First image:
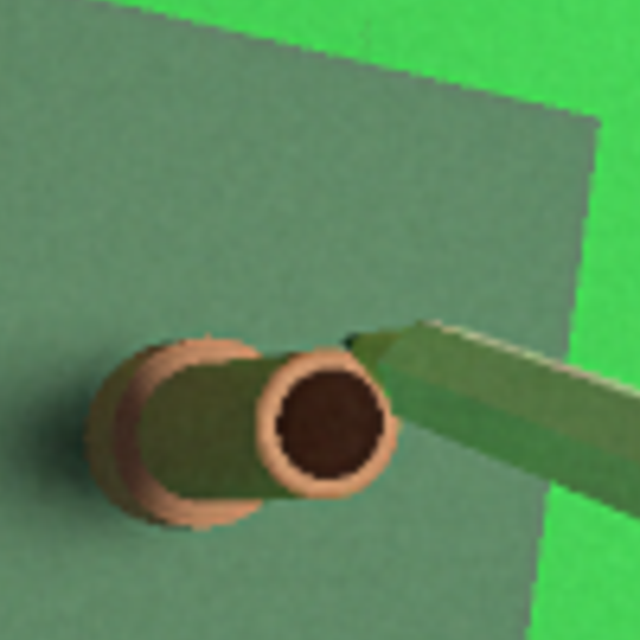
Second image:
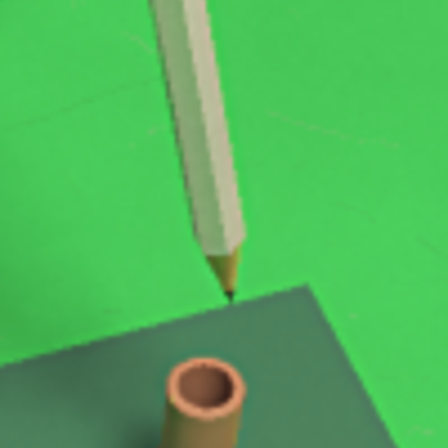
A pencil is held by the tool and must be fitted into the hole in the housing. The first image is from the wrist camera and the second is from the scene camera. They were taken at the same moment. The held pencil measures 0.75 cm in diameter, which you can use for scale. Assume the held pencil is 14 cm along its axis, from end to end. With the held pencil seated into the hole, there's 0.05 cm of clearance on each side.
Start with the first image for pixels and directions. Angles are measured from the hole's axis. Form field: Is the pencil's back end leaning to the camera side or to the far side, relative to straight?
The back end leans 5° to the camera side.

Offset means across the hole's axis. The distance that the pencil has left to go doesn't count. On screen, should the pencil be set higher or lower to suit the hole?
lower

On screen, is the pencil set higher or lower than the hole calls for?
higher

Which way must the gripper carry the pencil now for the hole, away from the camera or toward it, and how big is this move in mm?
Away from the camera, 4.0 mm.

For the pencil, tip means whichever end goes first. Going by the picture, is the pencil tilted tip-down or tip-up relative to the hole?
tip-up

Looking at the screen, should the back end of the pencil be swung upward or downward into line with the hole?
upward
